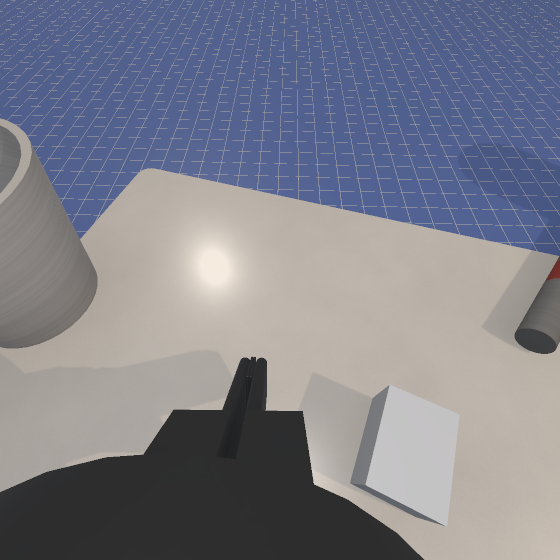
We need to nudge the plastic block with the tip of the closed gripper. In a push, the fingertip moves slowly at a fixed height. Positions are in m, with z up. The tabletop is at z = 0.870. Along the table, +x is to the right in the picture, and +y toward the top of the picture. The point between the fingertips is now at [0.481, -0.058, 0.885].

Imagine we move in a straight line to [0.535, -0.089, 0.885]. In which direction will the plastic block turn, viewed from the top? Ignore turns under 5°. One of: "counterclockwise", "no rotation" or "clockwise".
counterclockwise

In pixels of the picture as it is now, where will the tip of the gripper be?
[397, 466]

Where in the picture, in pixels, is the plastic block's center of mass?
[402, 450]

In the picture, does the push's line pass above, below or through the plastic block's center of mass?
Below it
